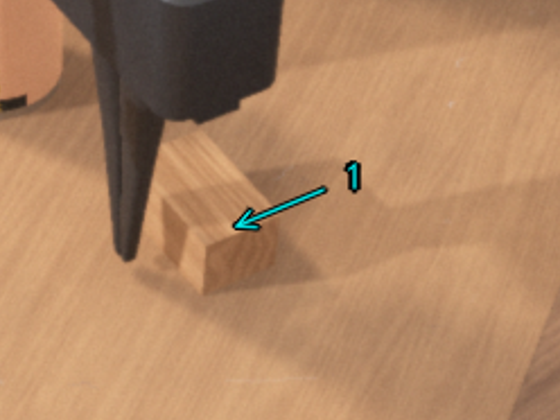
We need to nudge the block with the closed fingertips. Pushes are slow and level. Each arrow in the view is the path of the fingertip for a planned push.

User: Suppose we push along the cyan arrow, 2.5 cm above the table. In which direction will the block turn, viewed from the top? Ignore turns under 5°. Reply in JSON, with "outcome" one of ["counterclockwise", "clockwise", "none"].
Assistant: {"outcome": "clockwise"}
